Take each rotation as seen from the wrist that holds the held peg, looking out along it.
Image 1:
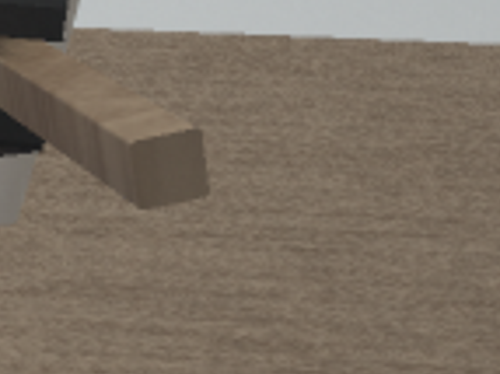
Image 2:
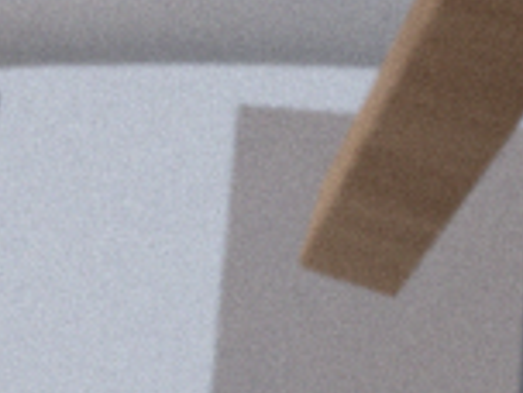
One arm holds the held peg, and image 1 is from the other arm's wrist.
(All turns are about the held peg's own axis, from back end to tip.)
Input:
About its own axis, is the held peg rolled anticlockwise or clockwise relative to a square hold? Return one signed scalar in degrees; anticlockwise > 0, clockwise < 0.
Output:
-18

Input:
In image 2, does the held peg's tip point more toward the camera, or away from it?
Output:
away
